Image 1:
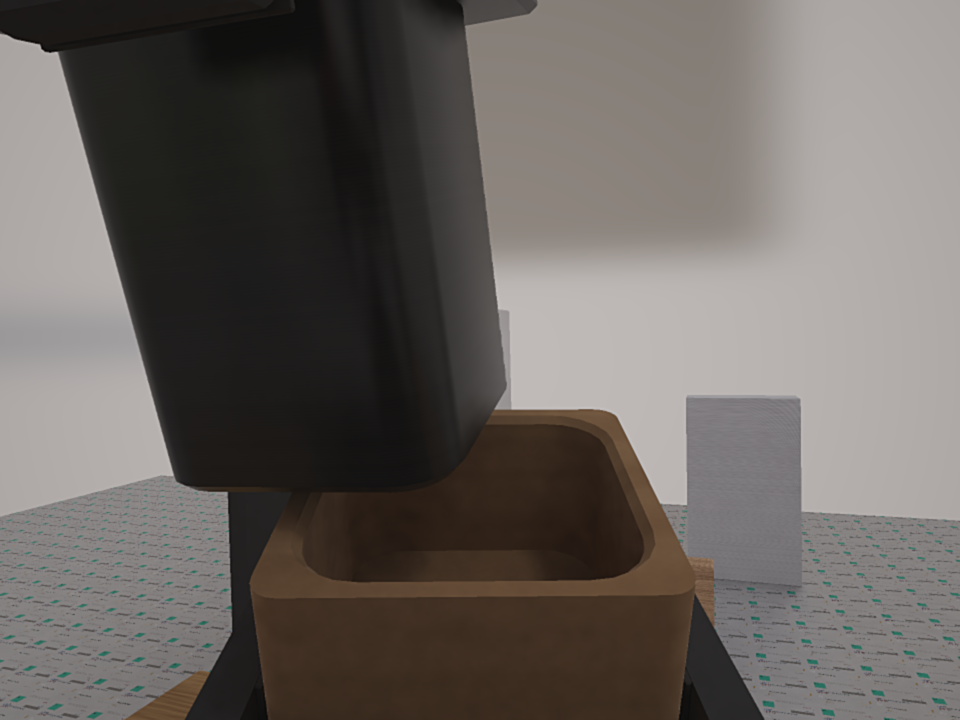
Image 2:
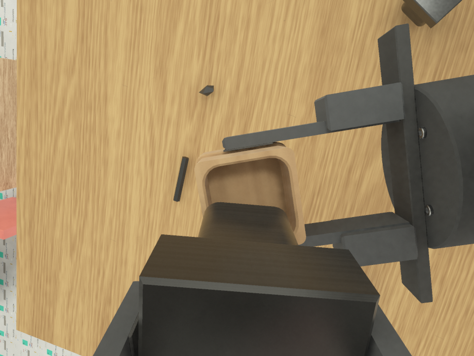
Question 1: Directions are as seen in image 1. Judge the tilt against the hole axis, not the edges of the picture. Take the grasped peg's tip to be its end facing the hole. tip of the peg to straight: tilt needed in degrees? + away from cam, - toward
+4°

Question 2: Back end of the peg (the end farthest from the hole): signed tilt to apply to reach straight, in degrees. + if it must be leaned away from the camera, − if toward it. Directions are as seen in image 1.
-4°

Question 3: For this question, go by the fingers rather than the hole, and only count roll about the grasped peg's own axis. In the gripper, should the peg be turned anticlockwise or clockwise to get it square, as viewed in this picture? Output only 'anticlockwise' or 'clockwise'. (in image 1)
anticlockwise

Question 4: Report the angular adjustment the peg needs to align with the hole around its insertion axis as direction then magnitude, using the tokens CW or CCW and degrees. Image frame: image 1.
CCW 14

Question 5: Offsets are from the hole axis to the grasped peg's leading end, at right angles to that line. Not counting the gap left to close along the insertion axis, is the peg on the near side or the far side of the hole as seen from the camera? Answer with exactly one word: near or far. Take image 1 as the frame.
far

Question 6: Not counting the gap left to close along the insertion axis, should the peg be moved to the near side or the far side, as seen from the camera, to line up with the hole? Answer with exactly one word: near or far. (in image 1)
near

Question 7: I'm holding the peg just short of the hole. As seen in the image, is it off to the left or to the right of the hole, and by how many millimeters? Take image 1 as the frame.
To the left, 13.6 mm

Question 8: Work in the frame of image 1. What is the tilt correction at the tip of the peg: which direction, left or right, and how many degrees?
Left, 7°

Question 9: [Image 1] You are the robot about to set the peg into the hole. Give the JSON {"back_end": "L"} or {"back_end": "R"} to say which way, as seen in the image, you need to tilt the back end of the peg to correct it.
{"back_end": "R"}
